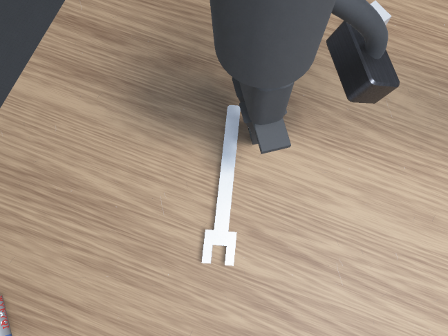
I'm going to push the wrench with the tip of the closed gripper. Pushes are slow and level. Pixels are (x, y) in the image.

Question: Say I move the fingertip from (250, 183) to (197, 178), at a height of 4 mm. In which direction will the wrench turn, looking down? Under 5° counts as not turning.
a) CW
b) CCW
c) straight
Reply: b
